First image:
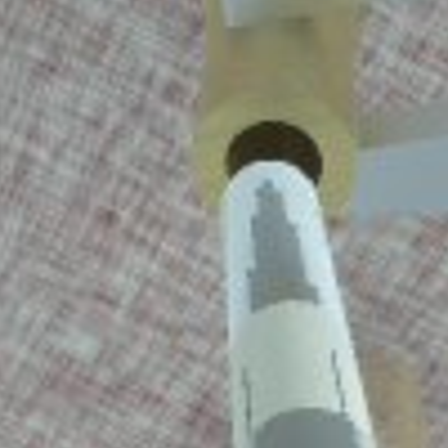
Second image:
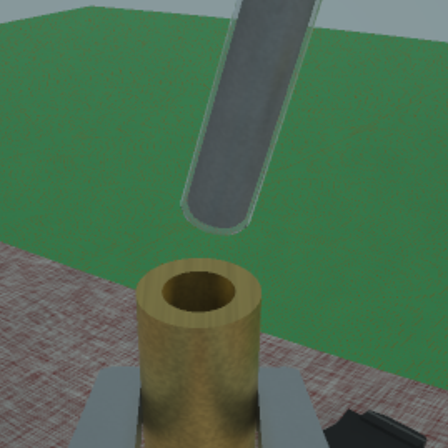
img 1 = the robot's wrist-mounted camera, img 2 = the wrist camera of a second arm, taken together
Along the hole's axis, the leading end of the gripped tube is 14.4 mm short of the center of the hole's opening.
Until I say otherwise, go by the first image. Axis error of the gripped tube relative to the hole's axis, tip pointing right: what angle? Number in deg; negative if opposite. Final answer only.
-3
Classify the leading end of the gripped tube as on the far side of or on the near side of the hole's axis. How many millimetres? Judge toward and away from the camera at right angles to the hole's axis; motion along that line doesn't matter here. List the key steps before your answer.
The first image: tip at (269, 205), hole at (273, 164)
The second image: tip at (214, 214), hole at (198, 291)
Let g be the gap along the axis, d the offset away from the first image's camera, and s the offset to the right in the first image
s ≈ -0.2 mm
In the first image it looks 4.7 mm out along the axis: 0.48 g + 0.88 d = 4.7
In the second image it looks 11.7 mm out along the axis: 0.83 g + 0.15 d - 0.54 s = 11.7
Solving: g = 14.4 mm, d = -2.5 mm
So: Near side, 2.5 mm
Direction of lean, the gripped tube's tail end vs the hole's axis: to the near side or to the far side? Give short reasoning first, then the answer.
If it were straight, the gripped tube would be seen about 30° from end-on
It's seen about 15° from end-on
Its tail end leans 30 - 15 = 15° to the near side, so its tip points to the far side
So: Near side
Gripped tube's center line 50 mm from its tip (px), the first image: (289, 347)
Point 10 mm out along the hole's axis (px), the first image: (270, 205)
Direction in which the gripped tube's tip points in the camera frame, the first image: [-0.08, -0.36, 0.93]
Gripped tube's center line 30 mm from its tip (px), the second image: (266, 41)
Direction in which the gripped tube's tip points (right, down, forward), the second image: [-0.23, 0.83, 0.51]
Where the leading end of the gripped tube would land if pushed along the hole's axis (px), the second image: (214, 292)
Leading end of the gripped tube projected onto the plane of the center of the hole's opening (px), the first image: (273, 146)
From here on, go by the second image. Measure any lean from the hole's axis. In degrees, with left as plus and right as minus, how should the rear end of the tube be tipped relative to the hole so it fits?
+14°
